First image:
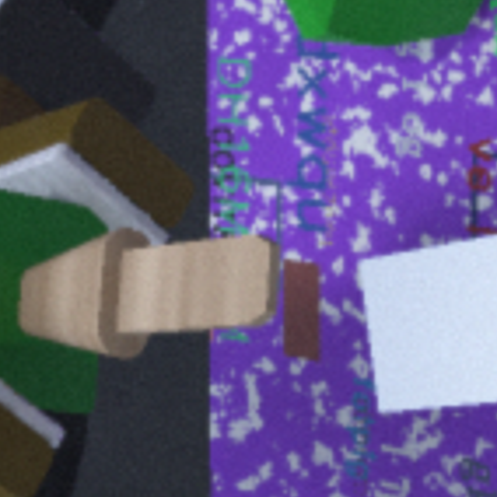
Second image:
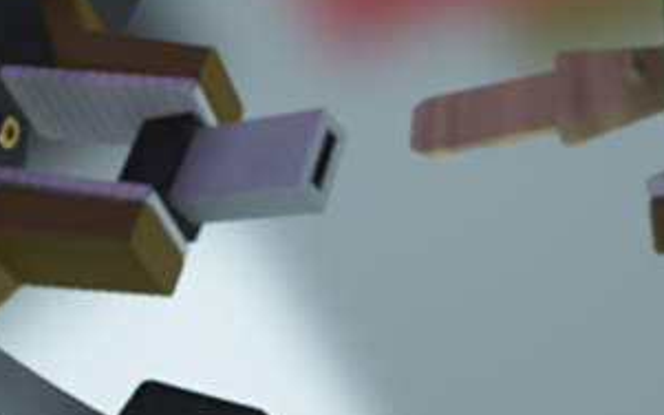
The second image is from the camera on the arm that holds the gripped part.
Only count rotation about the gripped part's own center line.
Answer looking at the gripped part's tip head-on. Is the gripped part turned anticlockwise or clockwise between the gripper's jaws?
anticlockwise

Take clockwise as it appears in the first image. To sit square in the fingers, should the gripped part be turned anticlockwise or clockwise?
clockwise

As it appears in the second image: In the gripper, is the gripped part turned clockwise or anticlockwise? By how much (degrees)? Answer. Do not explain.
29° clockwise

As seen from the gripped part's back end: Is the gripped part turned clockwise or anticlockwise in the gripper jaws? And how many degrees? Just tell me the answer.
29° clockwise
